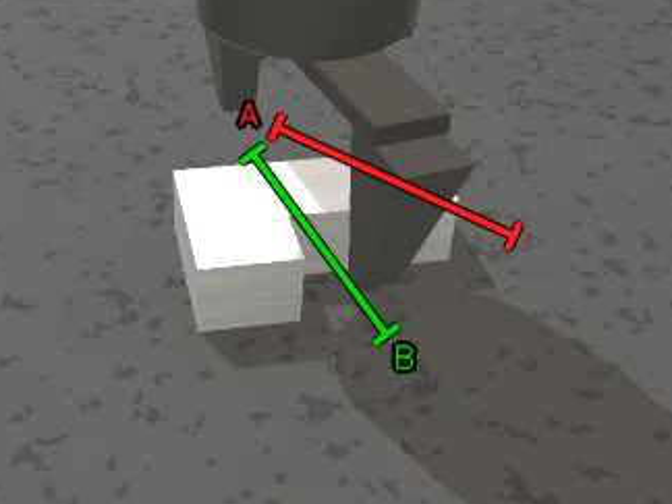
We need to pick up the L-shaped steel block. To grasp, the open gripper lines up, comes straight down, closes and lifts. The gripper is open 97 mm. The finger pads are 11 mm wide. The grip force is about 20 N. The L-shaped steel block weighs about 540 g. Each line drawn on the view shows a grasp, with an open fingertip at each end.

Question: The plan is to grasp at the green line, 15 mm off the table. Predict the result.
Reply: It's held firmly, and lifts cleanly.
